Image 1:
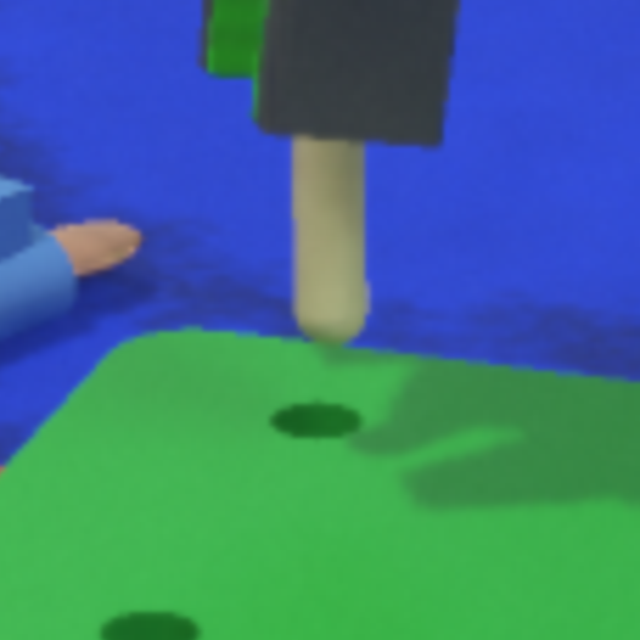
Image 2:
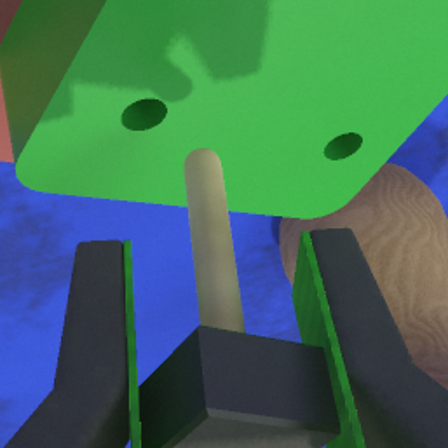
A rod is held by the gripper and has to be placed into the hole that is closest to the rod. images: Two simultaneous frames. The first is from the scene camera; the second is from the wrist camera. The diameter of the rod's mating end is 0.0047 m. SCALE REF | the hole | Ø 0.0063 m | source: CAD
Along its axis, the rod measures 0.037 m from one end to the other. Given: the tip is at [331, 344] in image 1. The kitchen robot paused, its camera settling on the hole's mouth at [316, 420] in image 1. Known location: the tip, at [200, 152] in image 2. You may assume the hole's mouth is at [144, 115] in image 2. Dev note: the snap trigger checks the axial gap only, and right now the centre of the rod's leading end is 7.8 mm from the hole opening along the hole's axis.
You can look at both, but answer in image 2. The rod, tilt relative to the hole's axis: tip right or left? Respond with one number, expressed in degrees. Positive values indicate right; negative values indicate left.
+10.2

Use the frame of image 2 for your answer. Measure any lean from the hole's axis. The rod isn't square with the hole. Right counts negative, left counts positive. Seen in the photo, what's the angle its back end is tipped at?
10.2°

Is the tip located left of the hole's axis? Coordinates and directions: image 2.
No

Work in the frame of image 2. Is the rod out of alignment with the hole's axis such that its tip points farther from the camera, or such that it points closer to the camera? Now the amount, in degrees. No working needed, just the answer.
2.8 degrees farther

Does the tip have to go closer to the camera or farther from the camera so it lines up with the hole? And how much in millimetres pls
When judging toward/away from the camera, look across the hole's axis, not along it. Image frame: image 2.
1.2 mm closer

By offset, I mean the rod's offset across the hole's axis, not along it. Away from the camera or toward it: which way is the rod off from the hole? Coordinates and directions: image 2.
away
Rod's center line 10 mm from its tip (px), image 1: [328, 196]
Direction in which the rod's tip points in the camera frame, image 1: [0.03, 0.98, 0.21]
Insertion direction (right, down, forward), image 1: [0.01, 0.92, 0.38]
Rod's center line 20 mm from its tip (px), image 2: [218, 295]
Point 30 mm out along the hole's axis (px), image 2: [209, 320]
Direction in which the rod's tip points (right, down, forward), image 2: [-0.08, -0.69, 0.72]
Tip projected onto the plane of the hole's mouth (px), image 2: [184, 107]
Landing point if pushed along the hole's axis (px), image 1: [331, 452]
